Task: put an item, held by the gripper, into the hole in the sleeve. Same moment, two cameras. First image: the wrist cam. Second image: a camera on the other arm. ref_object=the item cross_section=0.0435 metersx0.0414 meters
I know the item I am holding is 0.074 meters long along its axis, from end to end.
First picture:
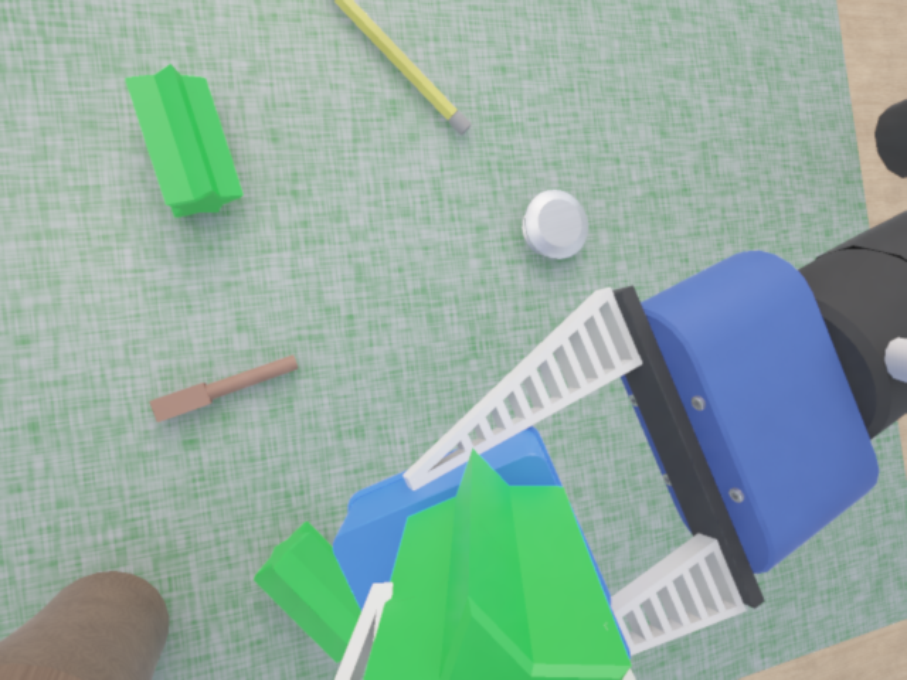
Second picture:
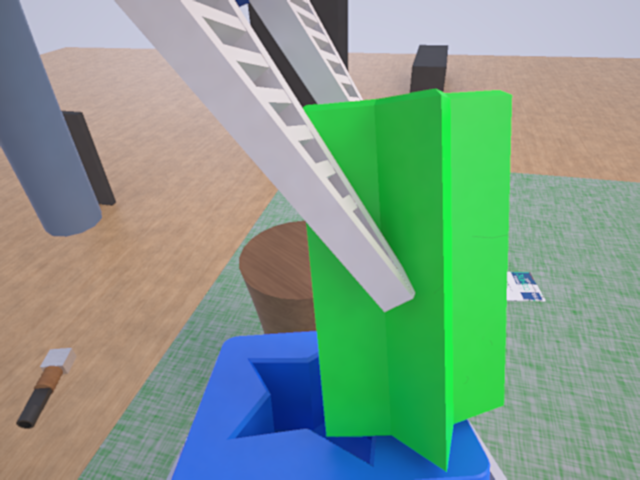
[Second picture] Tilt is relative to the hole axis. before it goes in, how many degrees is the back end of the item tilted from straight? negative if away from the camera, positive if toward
-2°
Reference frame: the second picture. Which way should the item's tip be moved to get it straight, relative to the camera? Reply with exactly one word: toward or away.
away
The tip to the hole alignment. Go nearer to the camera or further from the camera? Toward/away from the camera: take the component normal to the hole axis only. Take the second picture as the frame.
Further
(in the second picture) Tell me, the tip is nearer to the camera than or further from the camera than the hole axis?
Nearer
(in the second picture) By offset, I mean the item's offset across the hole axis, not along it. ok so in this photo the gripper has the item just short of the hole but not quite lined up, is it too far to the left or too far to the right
too far to the right
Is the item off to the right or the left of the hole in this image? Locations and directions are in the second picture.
The right
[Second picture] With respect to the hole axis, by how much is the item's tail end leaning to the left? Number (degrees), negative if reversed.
2
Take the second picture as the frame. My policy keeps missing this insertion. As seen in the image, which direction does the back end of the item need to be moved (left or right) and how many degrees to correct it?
Right, 2 degrees
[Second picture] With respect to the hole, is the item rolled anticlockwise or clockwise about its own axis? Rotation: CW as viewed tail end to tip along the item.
Clockwise
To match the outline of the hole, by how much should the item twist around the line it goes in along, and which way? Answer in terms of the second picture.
Anticlockwise, 11°.
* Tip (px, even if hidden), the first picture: (490, 523)
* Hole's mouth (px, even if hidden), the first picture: (482, 602)
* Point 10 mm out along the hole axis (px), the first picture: (483, 622)
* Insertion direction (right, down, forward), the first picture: [0.02, -0.09, 1.00]
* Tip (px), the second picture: (407, 406)
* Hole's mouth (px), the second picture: (325, 387)
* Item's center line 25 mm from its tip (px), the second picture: (403, 315)
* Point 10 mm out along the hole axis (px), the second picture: (323, 355)
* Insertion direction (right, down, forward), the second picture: [0.06, 0.96, 0.28]
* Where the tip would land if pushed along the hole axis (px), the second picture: (407, 409)
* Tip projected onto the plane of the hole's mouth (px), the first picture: (490, 522)
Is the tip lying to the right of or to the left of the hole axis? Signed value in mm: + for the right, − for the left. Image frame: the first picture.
3.8
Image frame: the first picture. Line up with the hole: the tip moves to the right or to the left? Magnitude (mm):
Left, 3.8 mm
